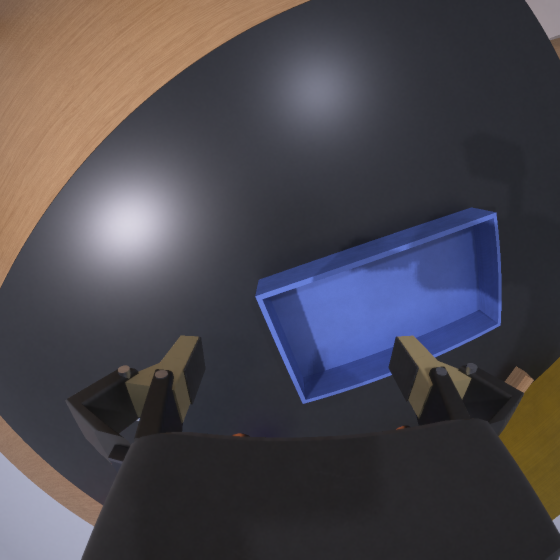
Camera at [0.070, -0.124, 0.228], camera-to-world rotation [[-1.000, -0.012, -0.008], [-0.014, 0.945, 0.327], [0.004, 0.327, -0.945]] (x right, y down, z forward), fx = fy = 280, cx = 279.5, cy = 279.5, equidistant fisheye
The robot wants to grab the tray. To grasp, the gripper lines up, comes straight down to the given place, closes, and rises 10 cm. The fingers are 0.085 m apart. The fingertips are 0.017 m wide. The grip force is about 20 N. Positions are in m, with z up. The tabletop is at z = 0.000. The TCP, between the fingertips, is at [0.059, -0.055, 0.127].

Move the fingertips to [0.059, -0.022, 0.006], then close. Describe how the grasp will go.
It's held firmly, and lifts cleanly.
